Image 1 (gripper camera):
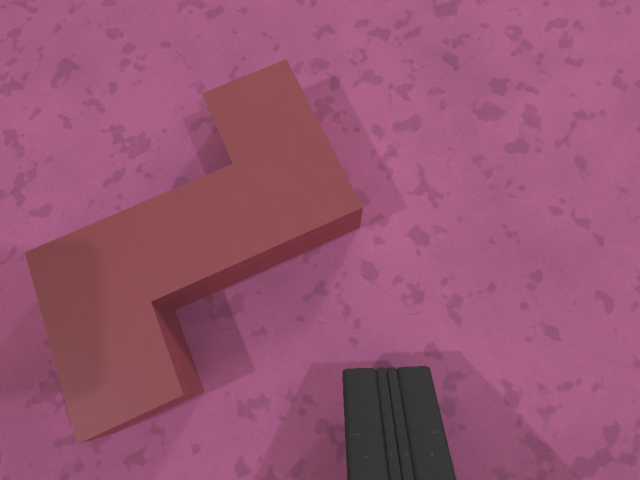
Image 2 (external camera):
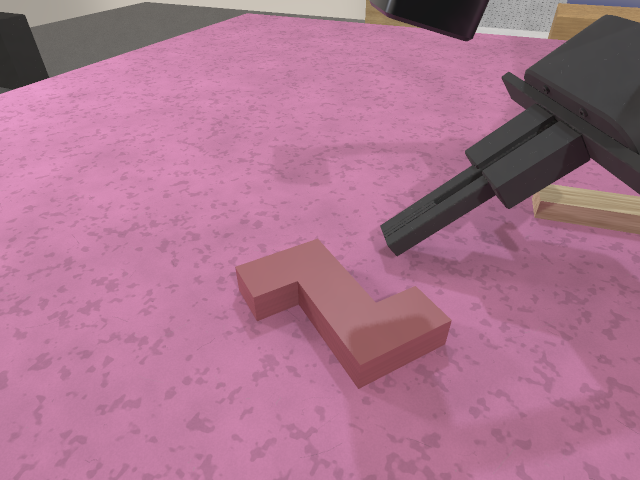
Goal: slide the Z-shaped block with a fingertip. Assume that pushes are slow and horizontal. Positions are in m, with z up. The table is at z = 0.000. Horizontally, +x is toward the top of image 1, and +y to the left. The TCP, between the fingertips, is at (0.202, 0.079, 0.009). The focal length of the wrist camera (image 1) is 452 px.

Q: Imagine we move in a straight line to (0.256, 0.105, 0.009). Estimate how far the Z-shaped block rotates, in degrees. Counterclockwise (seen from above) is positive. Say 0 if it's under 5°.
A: 24
